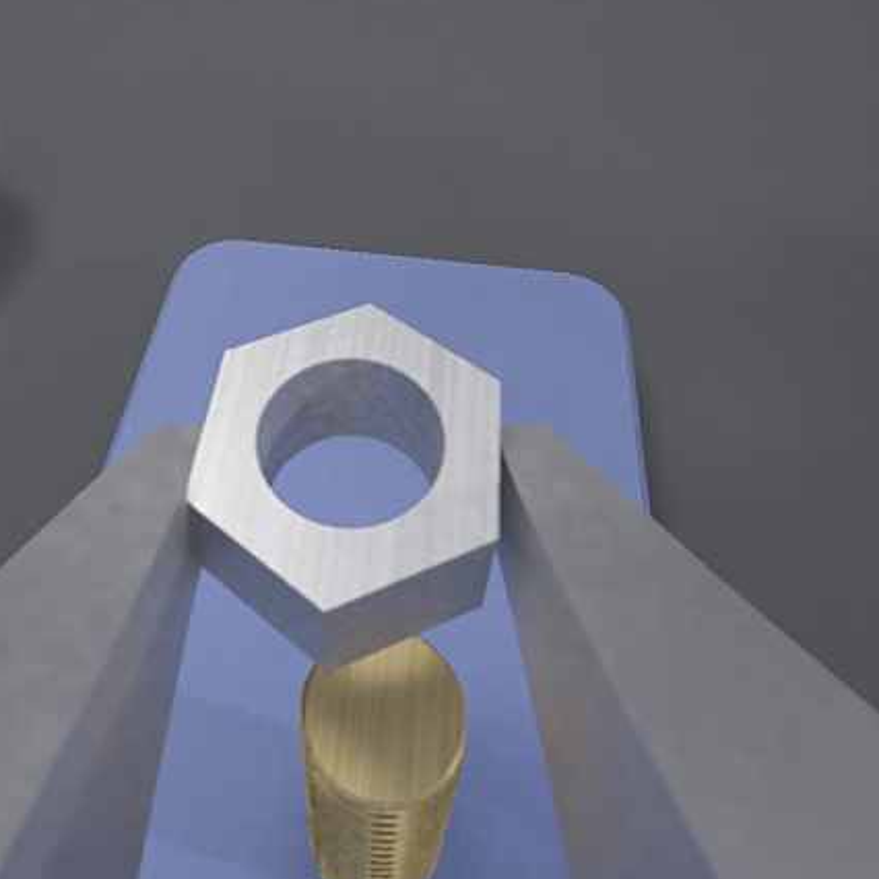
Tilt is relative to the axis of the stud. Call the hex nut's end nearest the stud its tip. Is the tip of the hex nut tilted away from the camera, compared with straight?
Yes
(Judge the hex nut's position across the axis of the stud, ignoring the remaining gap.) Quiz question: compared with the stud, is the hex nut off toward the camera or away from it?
Away from it
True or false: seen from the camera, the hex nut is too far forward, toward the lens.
False
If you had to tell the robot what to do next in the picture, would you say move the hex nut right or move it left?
I'd say move it right.
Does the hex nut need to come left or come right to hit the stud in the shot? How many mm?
Right, 2.9 mm
